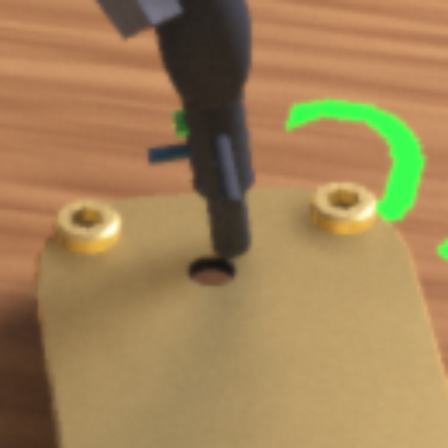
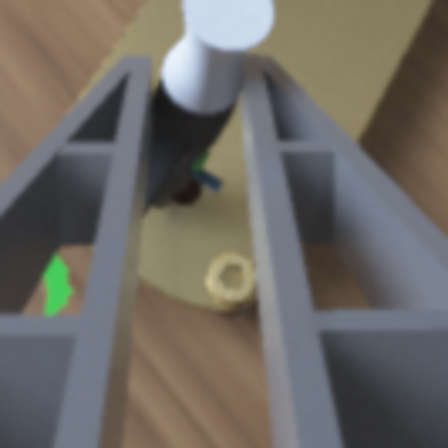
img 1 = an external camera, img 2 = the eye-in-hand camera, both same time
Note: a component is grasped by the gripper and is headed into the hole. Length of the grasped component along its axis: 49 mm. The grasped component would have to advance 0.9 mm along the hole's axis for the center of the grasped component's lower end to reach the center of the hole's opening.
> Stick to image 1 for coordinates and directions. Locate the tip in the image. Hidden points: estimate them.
[232, 244]

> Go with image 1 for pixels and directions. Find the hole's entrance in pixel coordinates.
[211, 271]

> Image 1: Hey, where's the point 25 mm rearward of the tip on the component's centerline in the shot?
[205, 45]

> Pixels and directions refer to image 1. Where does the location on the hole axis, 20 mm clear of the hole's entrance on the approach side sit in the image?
[214, 97]

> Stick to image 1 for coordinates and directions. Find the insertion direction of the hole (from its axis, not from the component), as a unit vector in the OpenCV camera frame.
[0.02, 0.79, 0.61]

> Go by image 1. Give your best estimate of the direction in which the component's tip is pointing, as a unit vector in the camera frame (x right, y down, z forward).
[0.13, 0.71, 0.69]

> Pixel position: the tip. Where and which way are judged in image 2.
[159, 194]

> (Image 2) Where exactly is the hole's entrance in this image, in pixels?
[185, 188]

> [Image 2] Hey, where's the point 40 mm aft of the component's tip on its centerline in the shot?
[211, 54]

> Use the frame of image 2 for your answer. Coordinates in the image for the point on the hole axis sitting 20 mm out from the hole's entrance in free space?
[183, 130]

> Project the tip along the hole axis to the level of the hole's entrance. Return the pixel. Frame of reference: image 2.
[159, 196]

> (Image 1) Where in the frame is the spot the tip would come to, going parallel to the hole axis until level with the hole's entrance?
[231, 252]

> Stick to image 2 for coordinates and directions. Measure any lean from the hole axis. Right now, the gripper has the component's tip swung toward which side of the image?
Left

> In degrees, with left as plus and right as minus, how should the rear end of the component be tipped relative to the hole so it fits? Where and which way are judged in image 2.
+9.1°

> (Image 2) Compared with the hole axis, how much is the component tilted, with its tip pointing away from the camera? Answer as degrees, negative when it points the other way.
-0.6

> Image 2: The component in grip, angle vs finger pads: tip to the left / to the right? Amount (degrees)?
left, 9.0 degrees
